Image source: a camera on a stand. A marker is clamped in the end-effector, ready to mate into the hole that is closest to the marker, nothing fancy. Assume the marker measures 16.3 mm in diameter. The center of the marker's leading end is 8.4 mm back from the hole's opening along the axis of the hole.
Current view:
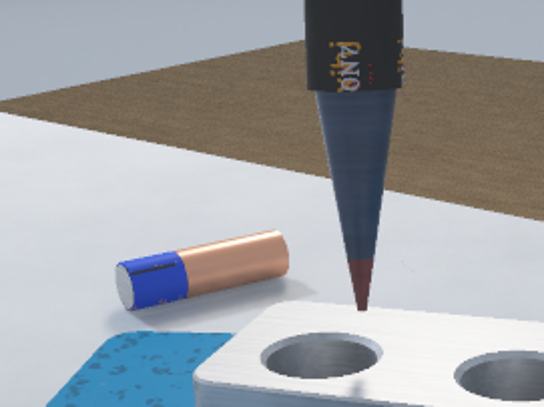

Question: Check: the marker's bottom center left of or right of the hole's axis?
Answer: Right
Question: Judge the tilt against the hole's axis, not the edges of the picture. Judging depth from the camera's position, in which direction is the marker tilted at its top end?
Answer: Away from the camera's position
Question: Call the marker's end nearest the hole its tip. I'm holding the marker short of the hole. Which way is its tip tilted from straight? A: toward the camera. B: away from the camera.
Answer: A
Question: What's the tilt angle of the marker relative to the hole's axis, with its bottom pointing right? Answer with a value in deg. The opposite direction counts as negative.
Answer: -1
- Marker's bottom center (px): (362, 310)
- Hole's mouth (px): (321, 354)
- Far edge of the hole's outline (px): (321, 334)
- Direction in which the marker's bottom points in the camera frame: [0.03, 0.97, 0.25]
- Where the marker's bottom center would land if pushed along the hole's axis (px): (363, 355)
